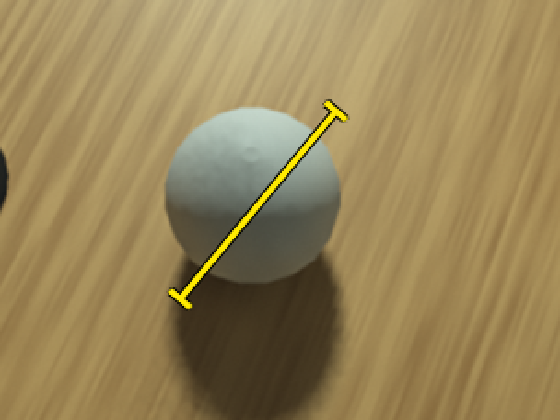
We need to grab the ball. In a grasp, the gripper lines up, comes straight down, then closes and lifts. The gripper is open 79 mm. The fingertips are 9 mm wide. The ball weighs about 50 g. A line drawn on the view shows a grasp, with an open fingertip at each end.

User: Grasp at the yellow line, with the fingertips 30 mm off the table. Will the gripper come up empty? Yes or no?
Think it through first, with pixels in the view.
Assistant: Open fingertips: (180, 298) and (335, 111)
Way in: clear.
The fingers overlap it by 24 mm from their tips.
Width at the pads: 53 mm
Once gripped, the pads press on it about 10° from head-on.
Weight: about 50 g
Center of mass: (252, 196), 4 mm horizontally from the middle of where it's gripped
The pads can hold that.
Answer: No
